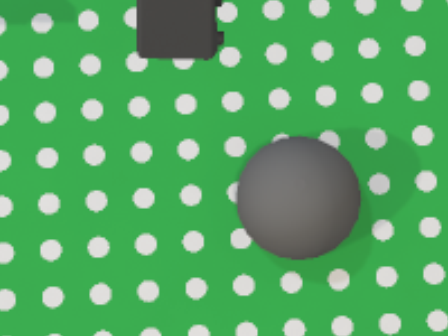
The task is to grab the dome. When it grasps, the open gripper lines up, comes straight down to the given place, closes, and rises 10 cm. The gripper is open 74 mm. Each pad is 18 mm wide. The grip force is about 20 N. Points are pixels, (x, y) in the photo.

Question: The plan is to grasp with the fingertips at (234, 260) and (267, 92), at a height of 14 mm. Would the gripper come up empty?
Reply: Yes
